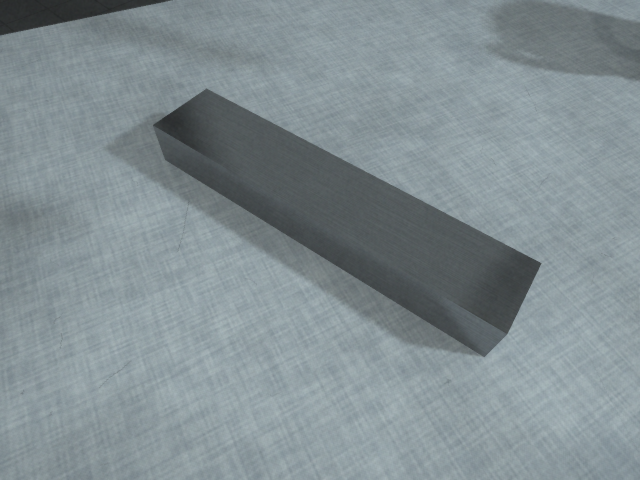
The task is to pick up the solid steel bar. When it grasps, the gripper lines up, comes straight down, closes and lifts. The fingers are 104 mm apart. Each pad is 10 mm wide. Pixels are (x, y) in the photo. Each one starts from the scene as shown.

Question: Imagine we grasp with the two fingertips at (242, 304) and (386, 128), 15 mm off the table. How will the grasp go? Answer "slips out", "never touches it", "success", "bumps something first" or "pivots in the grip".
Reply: success

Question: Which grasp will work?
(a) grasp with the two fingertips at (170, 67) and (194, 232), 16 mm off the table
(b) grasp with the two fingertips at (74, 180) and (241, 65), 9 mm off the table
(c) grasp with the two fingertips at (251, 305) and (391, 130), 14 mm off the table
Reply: (c)

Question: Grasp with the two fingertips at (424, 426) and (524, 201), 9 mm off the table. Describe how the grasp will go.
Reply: It swings in the fingers, since they grip too far from its center of mass.

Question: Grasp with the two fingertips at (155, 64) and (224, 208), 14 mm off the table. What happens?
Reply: It slips out as the fingers close.

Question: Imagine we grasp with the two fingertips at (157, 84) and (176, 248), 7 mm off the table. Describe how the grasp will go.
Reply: It slips out as the fingers close.

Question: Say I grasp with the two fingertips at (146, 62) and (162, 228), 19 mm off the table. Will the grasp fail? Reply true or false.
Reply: true
